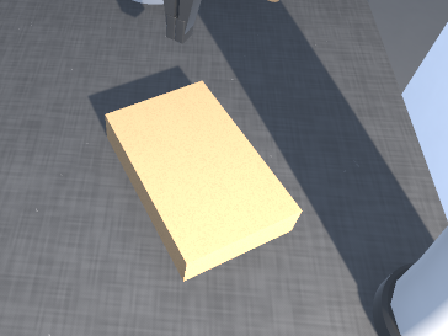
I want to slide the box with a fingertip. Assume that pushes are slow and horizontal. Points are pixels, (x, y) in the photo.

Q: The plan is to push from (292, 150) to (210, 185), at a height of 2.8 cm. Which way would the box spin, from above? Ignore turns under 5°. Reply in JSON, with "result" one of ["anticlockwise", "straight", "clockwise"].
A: {"result": "clockwise"}

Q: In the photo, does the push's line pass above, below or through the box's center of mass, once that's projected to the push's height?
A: Below it

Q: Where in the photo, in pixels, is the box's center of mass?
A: (193, 169)

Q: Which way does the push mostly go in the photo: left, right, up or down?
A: left
